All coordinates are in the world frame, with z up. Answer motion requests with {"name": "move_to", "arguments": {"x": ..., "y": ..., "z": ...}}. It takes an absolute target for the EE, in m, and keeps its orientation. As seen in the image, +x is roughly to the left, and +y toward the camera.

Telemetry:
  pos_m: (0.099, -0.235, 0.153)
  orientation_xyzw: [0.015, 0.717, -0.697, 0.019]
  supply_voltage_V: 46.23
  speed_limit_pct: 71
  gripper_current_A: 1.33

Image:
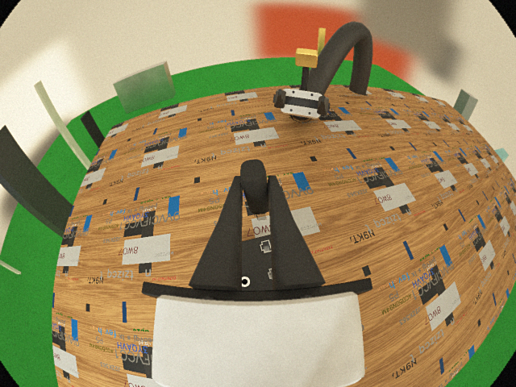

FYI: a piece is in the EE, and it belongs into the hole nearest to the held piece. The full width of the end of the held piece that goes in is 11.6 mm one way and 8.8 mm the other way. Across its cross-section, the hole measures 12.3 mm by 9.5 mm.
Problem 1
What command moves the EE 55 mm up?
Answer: {"name": "move_to", "arguments": {"x": 0.099, "y": -0.235, "z": 0.208}}
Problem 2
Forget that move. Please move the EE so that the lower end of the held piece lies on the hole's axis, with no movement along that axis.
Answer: {"name": "move_to", "arguments": {"x": 0.096, "y": -0.238, "z": 0.153}}
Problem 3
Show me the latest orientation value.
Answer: [0.015, 0.717, -0.697, 0.019]
